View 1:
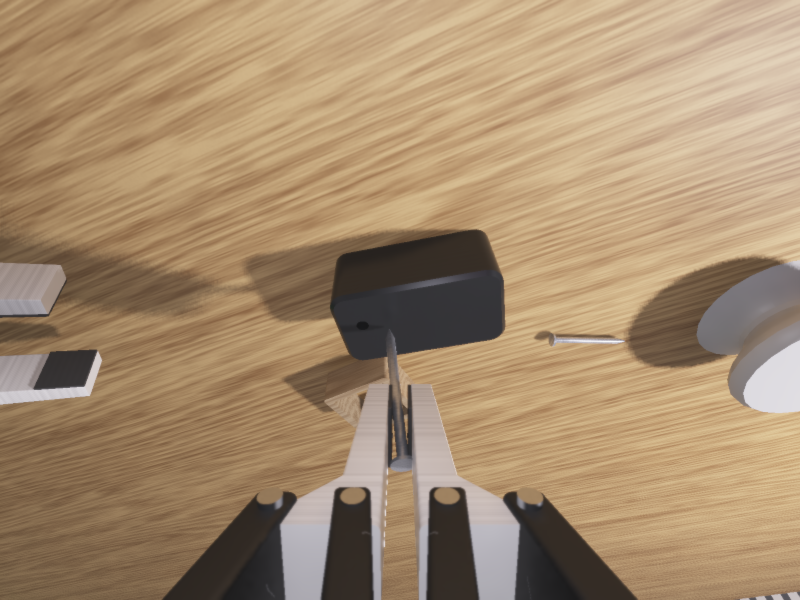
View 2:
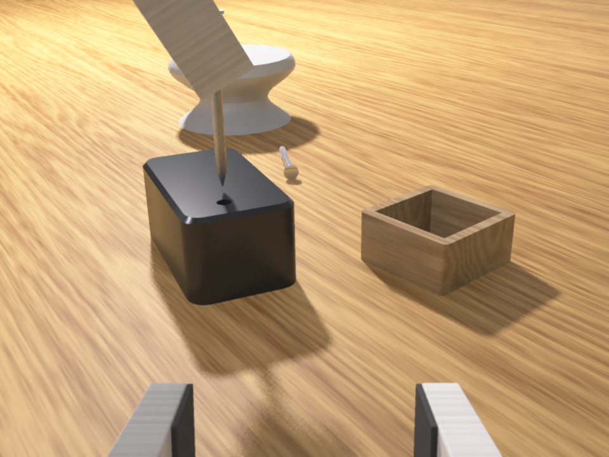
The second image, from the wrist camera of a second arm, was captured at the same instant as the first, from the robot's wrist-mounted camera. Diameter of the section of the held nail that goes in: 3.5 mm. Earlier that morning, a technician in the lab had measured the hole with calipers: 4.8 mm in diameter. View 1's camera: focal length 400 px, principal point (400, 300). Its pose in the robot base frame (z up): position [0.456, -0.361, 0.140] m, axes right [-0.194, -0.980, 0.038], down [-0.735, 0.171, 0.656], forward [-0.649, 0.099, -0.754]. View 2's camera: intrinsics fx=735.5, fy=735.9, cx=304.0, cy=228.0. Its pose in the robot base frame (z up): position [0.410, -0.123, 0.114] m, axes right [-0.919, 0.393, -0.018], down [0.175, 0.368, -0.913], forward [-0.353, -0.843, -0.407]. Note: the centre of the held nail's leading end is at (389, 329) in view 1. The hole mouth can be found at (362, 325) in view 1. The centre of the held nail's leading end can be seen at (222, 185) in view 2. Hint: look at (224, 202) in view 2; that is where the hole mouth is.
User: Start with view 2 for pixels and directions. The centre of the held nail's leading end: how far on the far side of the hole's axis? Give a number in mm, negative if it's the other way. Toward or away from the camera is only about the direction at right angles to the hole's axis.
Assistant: 10.3
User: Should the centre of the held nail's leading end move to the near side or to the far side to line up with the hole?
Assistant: Near side
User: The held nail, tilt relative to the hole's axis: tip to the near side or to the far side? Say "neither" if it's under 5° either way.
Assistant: neither
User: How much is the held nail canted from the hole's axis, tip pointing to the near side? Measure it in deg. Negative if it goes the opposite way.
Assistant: 3
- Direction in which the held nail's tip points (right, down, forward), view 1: [-0.10, -0.66, 0.75]
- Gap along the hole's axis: 1.6 mm
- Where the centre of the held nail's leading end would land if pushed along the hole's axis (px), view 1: (389, 326)
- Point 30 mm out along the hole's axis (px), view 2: (217, 107)
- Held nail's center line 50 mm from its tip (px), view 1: (402, 450)
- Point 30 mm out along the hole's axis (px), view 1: (359, 389)
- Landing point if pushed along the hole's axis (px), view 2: (222, 190)
